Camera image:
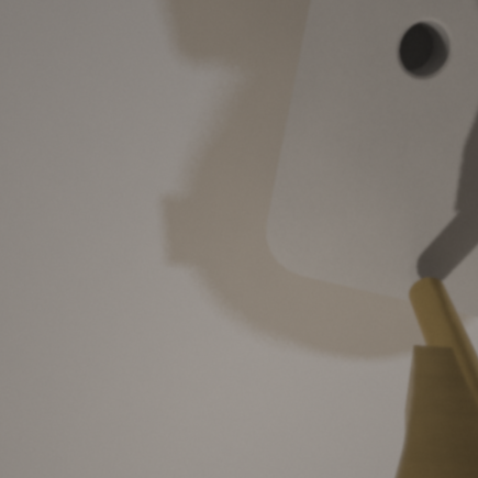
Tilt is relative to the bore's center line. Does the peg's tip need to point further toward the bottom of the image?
Yes
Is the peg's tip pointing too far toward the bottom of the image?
No
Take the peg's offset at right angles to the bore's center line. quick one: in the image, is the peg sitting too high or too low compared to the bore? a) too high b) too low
b
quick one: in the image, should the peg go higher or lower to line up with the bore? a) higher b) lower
a
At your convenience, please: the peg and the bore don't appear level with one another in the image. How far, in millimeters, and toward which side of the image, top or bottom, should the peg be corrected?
Toward the top, 45 mm
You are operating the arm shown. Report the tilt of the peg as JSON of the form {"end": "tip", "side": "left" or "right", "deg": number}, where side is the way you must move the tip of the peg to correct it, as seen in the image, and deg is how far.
{"end": "tip", "side": "right", "deg": 7}
